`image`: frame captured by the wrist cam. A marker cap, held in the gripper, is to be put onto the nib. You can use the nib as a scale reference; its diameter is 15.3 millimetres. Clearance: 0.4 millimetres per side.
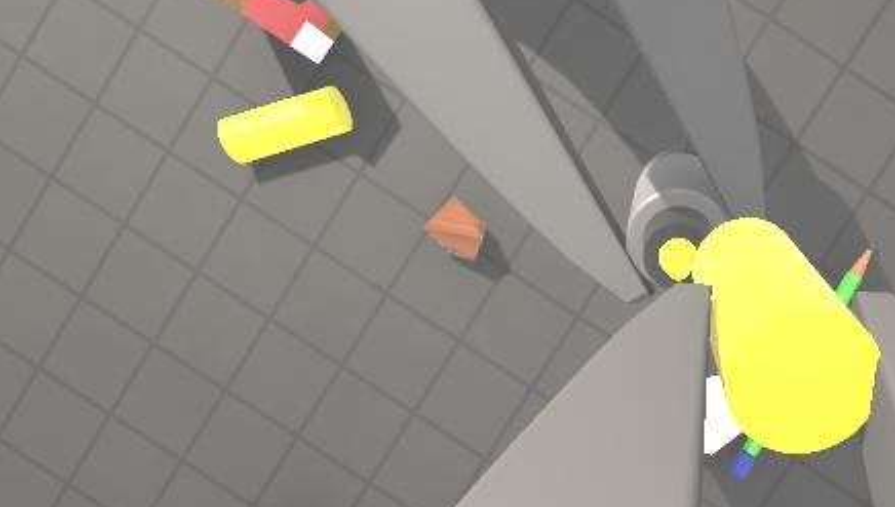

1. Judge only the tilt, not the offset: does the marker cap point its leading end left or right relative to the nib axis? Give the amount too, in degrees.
4° left

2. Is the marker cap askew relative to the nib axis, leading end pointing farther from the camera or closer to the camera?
Farther

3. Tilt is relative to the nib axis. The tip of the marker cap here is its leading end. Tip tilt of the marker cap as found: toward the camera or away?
As found, the tip is tilted 4° away from the camera.

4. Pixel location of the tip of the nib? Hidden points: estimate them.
x=678, y=268

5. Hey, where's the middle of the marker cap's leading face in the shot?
x=745, y=270

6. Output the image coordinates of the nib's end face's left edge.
x=666, y=269

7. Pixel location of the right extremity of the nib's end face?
x=690, y=267

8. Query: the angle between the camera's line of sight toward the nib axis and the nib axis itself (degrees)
20

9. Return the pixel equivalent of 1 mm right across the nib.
5.4

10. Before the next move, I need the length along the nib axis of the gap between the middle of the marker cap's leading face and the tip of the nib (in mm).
1.1

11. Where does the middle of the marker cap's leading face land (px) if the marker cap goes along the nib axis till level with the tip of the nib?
x=745, y=268
